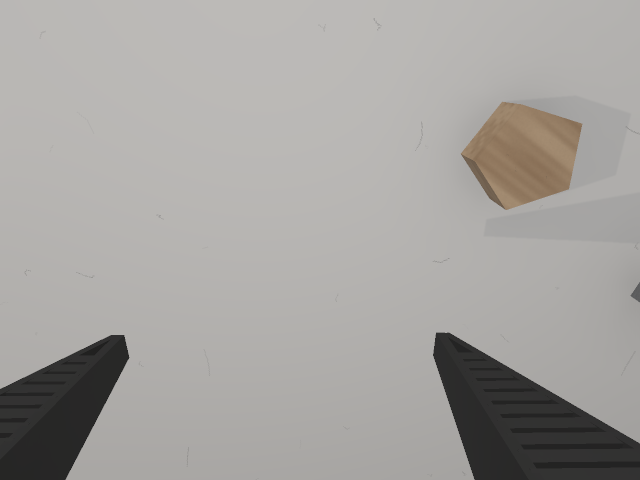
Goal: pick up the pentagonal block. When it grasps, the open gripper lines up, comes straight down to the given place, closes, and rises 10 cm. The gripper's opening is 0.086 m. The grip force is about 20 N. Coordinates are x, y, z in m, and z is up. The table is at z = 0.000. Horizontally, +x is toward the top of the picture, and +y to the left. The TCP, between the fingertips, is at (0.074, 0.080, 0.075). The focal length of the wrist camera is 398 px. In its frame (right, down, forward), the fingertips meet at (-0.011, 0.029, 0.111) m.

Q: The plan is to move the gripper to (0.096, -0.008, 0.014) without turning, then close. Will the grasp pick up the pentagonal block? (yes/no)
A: no

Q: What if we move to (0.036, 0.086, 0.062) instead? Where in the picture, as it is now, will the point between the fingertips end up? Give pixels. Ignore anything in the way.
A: (271, 410)

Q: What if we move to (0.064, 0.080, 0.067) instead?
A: (284, 353)

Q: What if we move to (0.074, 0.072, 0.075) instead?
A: (309, 345)

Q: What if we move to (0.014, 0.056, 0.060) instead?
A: (355, 451)
